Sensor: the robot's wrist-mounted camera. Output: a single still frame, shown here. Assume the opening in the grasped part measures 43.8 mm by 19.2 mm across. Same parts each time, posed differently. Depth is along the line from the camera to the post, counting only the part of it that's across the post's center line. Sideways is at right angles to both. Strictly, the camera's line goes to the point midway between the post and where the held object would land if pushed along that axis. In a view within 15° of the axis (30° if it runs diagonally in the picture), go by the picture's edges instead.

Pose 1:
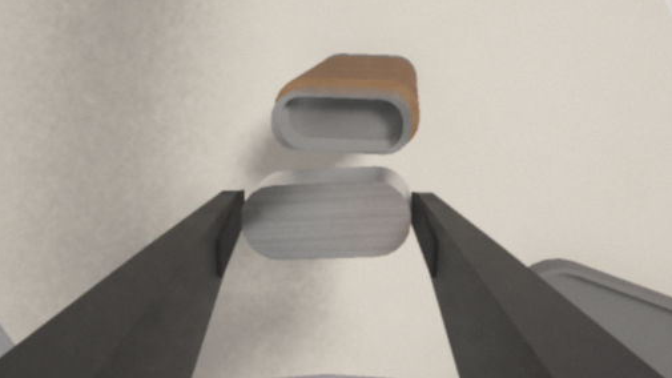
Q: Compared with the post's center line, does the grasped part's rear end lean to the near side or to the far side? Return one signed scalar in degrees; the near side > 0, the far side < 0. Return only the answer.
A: 0
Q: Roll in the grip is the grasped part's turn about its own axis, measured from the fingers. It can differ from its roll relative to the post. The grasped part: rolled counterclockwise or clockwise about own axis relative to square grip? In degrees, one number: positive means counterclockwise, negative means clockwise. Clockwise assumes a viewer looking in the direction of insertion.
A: +6
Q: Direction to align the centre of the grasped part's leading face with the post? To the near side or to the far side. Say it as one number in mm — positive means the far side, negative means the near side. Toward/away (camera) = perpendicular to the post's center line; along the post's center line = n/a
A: -20.7
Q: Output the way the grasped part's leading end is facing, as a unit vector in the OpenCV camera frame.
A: [0.09, -0.28, 0.96]

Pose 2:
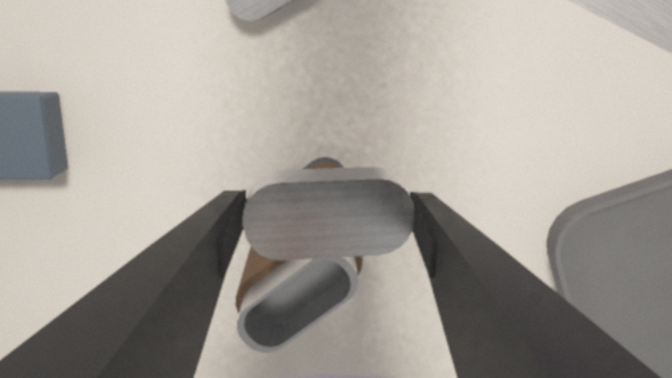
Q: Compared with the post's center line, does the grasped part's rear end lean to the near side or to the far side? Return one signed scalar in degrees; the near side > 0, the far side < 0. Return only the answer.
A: +2
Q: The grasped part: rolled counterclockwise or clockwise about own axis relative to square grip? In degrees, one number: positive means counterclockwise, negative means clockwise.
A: +2
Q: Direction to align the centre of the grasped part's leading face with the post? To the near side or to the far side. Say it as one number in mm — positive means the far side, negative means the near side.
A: +33.5
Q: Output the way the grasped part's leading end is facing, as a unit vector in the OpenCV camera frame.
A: [-0.12, -0.24, 0.96]

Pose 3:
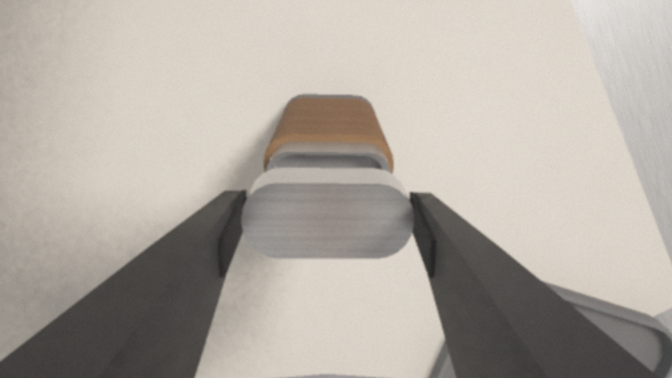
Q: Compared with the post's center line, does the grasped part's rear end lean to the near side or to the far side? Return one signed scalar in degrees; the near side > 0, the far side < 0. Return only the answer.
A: 0
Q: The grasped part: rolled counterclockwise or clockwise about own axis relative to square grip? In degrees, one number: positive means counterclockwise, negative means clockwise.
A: 0
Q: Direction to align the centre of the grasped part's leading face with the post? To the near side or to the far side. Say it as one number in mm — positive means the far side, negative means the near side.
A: 0.0
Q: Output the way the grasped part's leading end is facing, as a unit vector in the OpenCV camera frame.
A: [-0.05, -0.29, 0.96]

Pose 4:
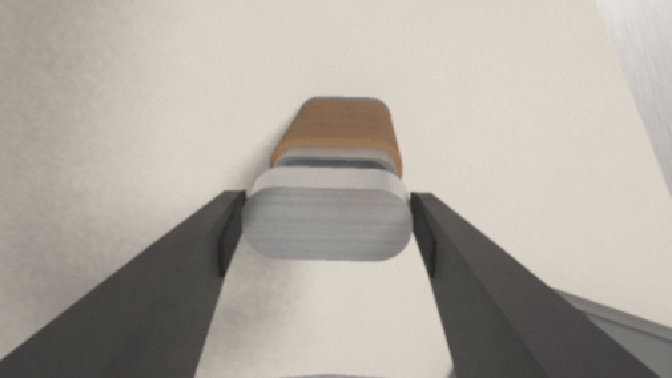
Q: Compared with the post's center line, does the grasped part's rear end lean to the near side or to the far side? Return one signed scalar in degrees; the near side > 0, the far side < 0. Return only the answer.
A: -5
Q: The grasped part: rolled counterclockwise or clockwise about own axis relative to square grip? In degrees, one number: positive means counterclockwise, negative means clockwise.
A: 0
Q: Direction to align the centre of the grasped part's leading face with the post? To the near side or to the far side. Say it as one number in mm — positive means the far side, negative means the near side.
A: +0.5
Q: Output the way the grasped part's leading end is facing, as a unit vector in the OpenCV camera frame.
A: [0.01, -0.37, 0.93]

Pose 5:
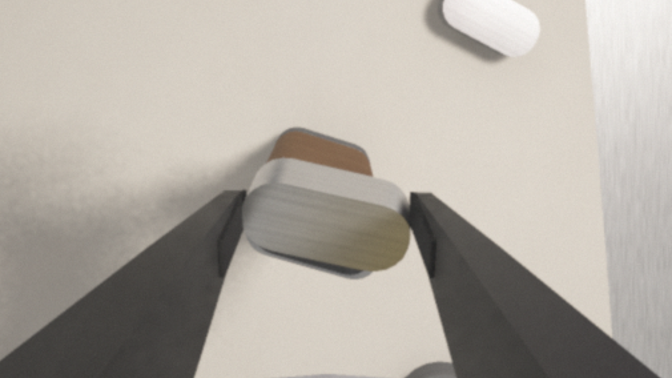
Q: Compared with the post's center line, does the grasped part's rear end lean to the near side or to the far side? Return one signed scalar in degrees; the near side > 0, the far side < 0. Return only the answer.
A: -13
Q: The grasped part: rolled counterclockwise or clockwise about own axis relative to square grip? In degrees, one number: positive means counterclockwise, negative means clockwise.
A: -11
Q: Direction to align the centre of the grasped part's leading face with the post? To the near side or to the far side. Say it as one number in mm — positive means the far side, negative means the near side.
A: +14.1
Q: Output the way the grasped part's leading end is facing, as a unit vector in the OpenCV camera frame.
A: [0.04, -0.46, 0.89]

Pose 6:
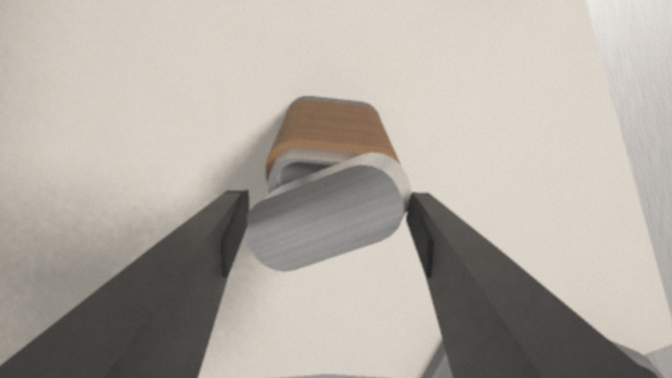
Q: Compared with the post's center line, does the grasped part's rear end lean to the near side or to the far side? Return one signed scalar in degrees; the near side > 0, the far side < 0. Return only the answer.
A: +2
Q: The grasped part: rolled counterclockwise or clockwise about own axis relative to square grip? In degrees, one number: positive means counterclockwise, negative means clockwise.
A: +25
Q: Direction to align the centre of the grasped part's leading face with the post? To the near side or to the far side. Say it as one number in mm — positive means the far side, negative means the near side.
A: 0.0
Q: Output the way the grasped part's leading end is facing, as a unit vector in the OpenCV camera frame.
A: [0.21, -0.25, 0.94]

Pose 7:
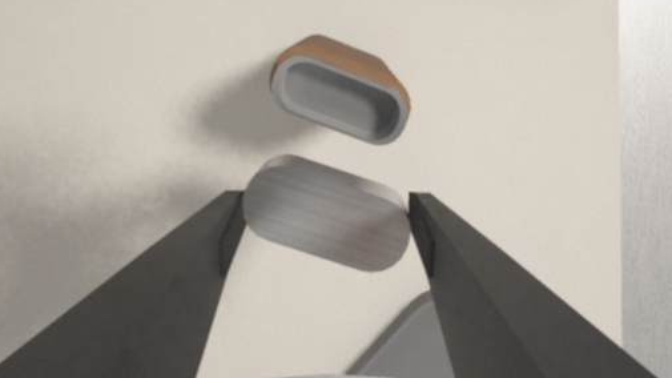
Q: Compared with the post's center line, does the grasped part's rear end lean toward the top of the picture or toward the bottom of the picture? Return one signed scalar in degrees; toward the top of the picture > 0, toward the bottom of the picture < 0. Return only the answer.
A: +1
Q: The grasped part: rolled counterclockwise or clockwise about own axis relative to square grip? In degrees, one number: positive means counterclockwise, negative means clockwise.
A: -17
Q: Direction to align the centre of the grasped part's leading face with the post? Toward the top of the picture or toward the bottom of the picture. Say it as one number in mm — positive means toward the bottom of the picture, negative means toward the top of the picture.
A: -28.3
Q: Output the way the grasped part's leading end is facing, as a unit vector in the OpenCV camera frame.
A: [0.02, -0.25, 0.97]

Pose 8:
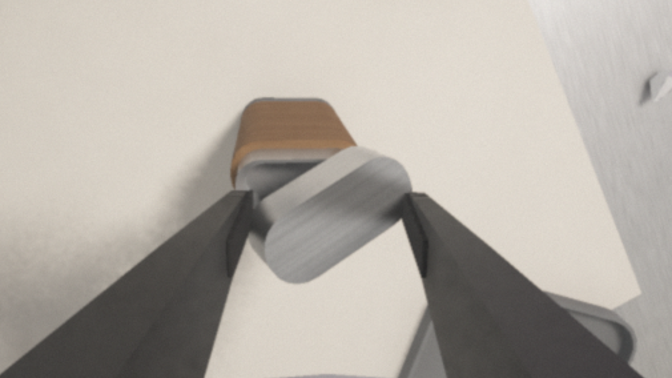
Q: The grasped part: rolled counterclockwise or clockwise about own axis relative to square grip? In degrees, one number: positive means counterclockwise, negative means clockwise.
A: +26
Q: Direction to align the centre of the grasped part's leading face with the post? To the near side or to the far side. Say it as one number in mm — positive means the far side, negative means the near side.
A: -0.8
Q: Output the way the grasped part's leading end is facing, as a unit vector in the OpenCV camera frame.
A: [-0.46, -0.25, 0.85]
